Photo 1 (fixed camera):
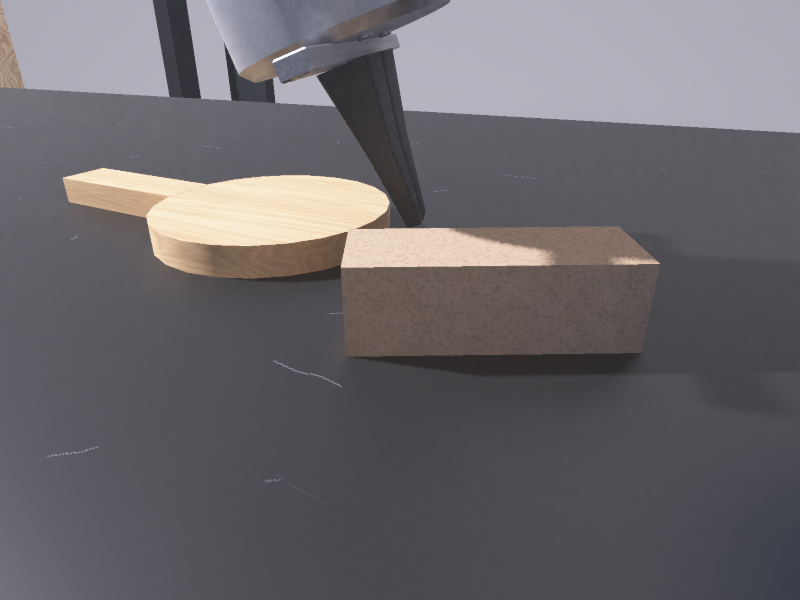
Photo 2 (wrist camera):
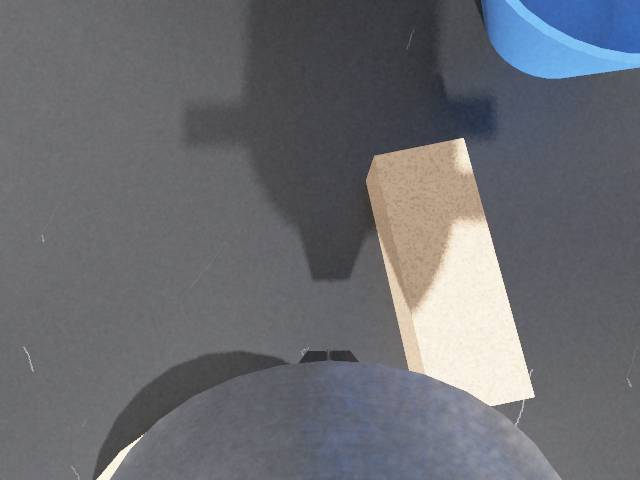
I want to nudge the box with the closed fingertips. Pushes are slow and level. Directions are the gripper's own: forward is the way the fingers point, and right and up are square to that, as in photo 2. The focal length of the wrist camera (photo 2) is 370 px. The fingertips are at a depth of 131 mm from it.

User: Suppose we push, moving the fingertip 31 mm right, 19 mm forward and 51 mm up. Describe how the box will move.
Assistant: It slides, and turns clockwise by about 20° (seen from above).
